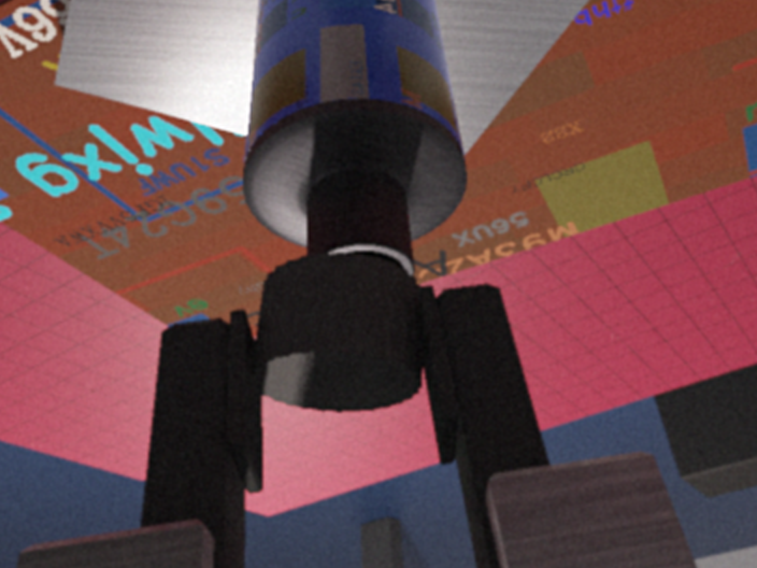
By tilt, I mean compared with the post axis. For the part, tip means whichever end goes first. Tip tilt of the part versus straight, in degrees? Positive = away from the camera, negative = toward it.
-4.6°

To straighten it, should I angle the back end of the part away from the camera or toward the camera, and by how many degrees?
Toward the camera, 4.6 degrees

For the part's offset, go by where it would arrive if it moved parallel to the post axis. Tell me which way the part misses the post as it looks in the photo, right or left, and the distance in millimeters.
Left, 3.4 millimeters

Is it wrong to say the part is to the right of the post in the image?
Yes

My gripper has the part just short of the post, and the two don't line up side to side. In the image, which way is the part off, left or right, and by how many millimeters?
Left, 3.4 mm

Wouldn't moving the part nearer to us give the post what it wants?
No

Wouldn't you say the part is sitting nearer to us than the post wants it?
Yes

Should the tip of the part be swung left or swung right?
It should be swung left.

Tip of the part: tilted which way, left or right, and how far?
5.0° to the right

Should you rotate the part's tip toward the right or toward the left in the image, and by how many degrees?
Toward the left, 5.0°
